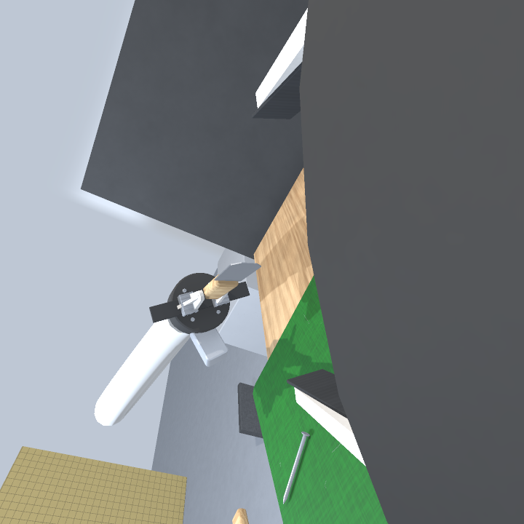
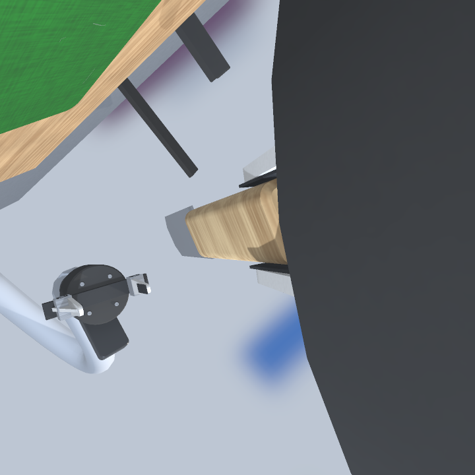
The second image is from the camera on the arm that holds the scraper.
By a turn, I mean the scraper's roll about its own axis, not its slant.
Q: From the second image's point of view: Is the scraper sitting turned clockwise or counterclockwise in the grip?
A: counterclockwise
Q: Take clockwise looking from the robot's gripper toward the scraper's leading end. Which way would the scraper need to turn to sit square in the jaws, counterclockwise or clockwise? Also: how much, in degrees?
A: clockwise, 16.2°
